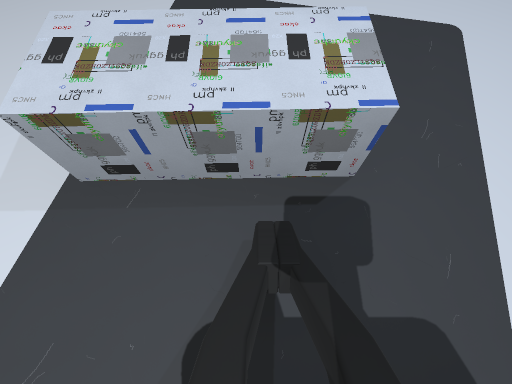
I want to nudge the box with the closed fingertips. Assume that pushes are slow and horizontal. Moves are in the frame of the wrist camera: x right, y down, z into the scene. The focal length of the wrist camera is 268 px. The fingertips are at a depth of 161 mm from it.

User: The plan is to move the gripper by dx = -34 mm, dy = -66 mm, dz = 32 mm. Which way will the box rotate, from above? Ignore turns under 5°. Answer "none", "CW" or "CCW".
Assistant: none

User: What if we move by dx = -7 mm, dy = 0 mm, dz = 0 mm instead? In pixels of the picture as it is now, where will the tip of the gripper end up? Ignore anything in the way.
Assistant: (262, 233)
